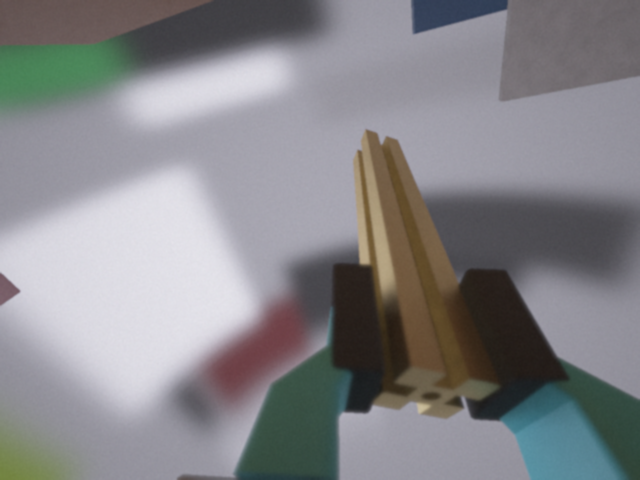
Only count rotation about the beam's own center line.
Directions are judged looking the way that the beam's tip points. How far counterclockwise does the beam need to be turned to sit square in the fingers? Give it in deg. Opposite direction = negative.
16
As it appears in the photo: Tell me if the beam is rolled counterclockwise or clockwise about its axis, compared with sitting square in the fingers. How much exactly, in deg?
16° clockwise
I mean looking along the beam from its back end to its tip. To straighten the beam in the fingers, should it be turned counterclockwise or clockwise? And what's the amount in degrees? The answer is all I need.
16° counterclockwise
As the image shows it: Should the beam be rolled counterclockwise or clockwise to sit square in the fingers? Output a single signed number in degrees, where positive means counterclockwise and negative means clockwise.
16
